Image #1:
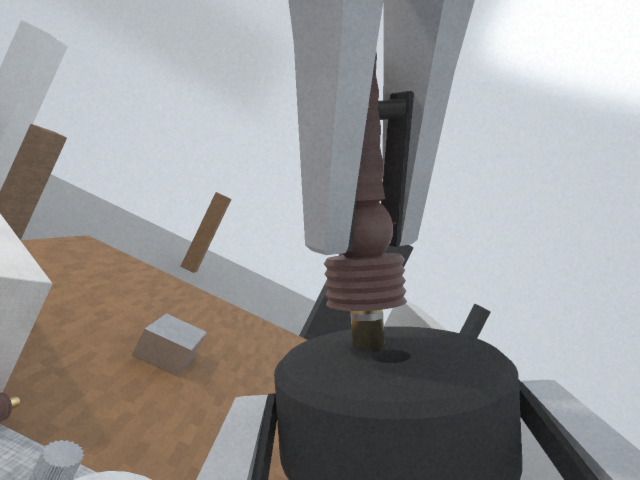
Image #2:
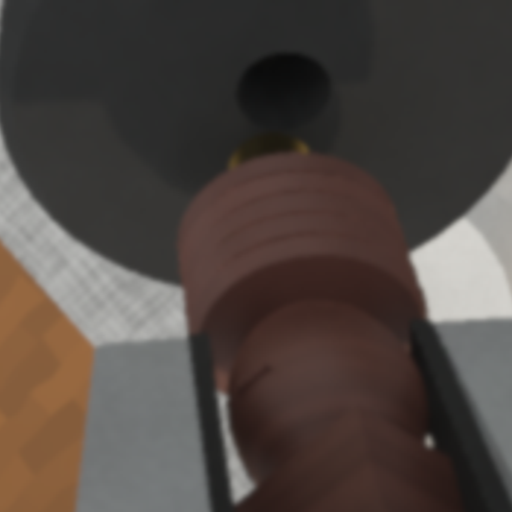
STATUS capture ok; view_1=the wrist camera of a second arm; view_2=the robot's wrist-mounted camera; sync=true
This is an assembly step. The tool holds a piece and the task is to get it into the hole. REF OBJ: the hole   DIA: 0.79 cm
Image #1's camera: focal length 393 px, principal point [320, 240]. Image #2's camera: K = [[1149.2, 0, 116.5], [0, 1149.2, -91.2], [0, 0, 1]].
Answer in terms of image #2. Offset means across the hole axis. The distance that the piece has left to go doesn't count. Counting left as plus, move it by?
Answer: -2.5 mm
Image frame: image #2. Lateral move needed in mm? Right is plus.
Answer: 2.5 mm
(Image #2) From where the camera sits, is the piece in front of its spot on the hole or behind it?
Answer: behind
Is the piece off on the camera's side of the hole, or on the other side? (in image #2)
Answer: the other side
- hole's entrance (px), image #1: [390, 356]
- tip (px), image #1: [368, 344]
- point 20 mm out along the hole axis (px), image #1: [384, 256]
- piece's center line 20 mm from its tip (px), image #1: [363, 252]
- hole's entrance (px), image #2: [283, 91]
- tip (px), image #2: [270, 163]
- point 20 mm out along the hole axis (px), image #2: [330, 267]
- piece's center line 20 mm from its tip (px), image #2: [312, 349]
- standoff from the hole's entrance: 0.7 mm
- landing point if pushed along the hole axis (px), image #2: [268, 158]
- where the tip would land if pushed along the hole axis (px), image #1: [368, 348]
